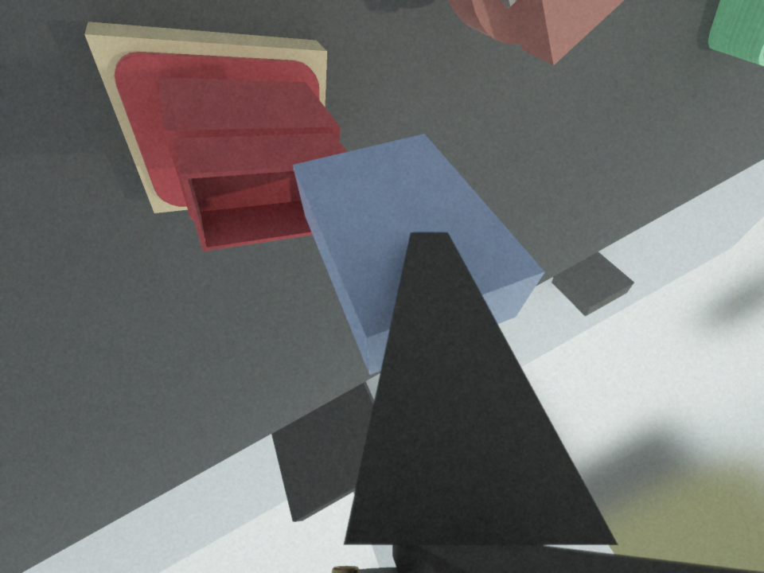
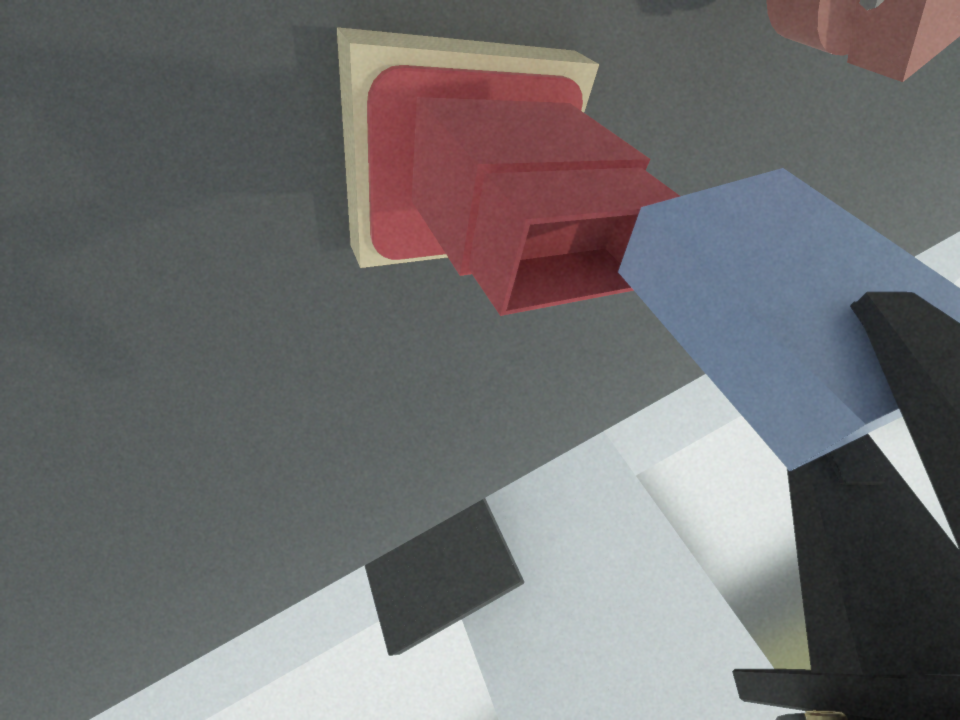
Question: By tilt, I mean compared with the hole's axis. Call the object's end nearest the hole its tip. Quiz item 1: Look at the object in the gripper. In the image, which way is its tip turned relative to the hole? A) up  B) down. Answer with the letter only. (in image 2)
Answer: A

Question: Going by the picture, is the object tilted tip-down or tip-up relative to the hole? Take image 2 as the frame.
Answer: tip-up

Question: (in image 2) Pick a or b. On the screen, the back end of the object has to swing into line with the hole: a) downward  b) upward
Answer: b

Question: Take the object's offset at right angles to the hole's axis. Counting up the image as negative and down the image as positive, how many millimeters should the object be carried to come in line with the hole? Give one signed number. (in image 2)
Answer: +19.9 mm

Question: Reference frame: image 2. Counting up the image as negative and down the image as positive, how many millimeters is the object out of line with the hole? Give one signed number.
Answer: -19.9 mm

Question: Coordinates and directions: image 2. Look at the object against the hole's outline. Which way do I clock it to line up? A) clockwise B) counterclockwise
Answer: A

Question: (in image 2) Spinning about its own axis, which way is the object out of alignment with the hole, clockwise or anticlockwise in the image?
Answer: It's out anticlockwise.

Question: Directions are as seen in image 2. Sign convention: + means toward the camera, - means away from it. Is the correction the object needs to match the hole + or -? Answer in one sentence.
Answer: The correction is +.

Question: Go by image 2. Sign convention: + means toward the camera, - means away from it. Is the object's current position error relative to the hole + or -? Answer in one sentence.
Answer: The error is -.
